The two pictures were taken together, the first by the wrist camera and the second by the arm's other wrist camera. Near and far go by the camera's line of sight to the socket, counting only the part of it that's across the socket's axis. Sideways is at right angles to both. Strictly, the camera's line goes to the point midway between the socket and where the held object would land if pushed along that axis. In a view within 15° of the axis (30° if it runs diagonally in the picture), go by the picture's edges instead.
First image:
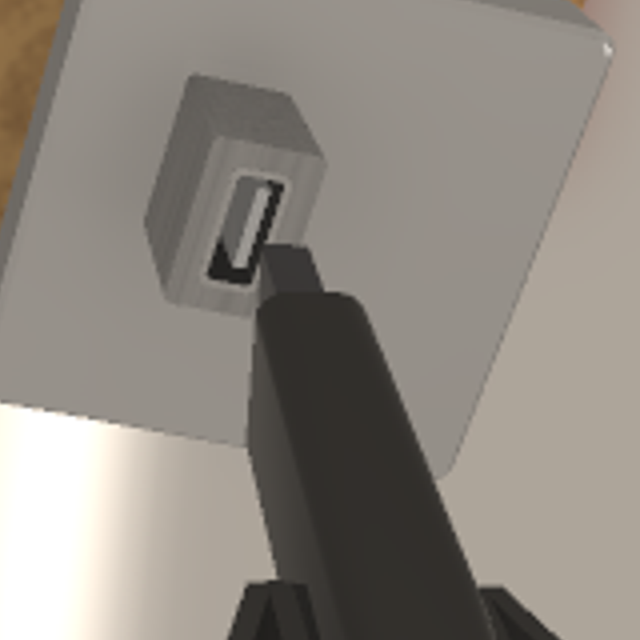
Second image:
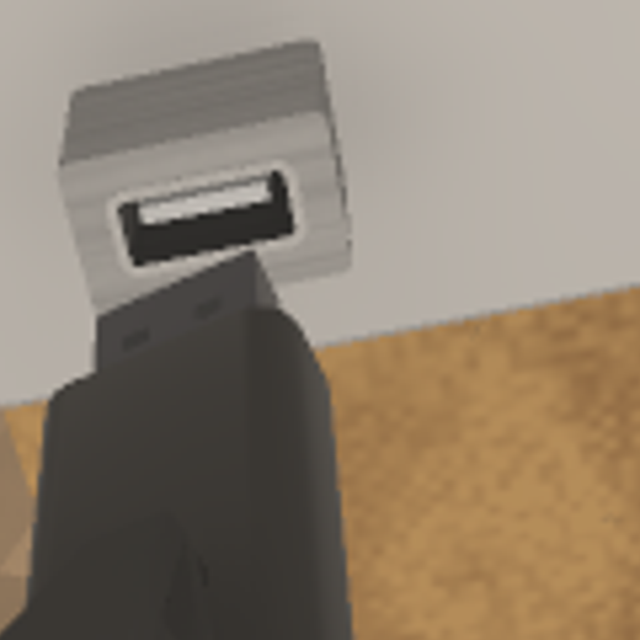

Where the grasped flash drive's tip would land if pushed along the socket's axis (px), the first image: (248, 221)
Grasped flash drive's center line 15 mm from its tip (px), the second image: (186, 428)
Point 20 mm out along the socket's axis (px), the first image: (291, 347)
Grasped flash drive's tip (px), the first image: (280, 299)
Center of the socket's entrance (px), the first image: (245, 231)
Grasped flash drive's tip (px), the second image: (187, 307)
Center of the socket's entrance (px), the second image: (206, 219)
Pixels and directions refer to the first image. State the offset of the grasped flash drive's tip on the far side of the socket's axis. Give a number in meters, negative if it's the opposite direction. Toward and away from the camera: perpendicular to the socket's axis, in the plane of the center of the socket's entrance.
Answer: -0.0009
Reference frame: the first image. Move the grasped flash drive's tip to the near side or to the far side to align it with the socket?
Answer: Far side
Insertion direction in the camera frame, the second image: [0.01, -0.65, 0.76]
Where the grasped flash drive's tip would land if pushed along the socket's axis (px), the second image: (191, 221)
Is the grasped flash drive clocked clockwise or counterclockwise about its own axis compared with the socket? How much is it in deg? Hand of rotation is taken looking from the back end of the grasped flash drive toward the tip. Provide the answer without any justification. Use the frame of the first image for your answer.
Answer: Counterclockwise, 13 deg
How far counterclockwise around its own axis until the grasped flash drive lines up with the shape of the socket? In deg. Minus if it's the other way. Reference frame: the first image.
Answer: -13
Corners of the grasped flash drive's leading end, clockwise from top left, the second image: (94, 315), (253, 245), (280, 300), (124, 366)
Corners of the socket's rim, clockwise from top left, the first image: (239, 173), (285, 183), (250, 287), (205, 278)
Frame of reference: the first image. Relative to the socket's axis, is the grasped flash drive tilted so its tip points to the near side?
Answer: No
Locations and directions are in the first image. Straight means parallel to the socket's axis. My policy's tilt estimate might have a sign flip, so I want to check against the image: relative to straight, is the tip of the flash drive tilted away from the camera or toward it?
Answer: The tip is tilted away from the camera.
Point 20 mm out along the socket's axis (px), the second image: (202, 345)
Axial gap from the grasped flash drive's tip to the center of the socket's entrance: 0.0141 m
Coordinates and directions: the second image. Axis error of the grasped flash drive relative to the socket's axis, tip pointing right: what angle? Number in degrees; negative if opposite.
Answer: -1
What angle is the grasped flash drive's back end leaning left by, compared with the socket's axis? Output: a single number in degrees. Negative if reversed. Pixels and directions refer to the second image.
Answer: -1
